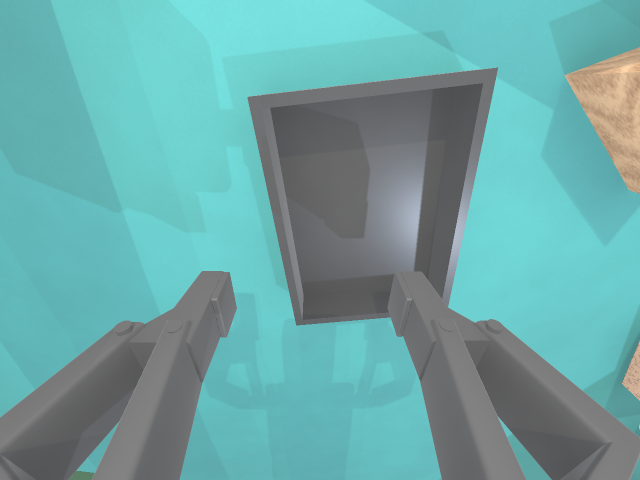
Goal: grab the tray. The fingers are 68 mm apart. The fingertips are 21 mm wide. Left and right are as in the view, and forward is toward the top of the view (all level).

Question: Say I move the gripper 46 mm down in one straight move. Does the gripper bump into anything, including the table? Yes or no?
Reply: Yes
